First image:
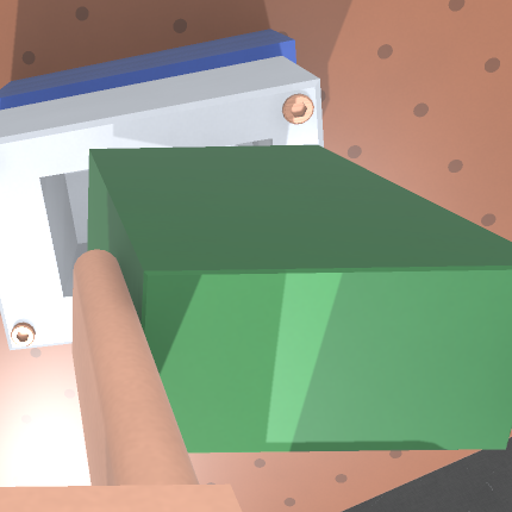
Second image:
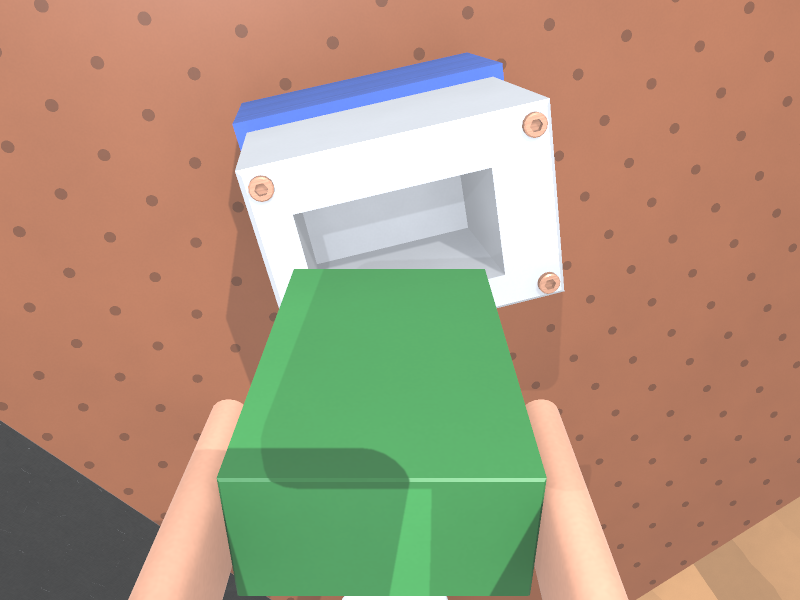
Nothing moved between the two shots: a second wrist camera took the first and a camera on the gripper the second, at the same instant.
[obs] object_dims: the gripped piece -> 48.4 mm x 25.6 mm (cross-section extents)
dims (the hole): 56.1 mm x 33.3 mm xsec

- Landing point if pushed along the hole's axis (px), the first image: [193, 182]
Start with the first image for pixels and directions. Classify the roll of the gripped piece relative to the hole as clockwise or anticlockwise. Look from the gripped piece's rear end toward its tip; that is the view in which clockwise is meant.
Clockwise
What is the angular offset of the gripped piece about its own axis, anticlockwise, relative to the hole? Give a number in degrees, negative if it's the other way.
-11
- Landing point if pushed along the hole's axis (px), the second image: [380, 282]
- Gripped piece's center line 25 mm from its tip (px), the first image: [228, 240]
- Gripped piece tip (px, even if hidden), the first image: [198, 204]
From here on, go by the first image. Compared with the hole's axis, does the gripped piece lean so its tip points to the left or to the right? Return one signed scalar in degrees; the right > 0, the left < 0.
-9
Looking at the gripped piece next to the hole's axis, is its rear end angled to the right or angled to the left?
Right
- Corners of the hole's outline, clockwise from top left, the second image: [292, 214], [491, 167], [505, 274], [322, 319]
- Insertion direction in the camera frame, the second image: [-0.16, -0.43, 0.89]
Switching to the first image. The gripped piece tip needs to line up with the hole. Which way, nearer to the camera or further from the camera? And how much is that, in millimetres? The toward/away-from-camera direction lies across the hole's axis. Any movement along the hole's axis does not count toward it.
9.3 mm further
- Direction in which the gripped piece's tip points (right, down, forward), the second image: [0.00, -0.46, 0.89]
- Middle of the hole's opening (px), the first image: [160, 223]
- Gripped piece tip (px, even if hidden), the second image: [389, 312]
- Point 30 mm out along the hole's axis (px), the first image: [162, 266]
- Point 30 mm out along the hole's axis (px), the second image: [425, 290]
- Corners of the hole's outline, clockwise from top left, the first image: [39, 177], [272, 138], [283, 269], [63, 297]
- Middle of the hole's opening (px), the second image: [404, 246]
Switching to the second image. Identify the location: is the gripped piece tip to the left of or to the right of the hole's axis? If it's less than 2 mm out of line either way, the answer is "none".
Left
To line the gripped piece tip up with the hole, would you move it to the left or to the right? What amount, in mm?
10.4 mm right
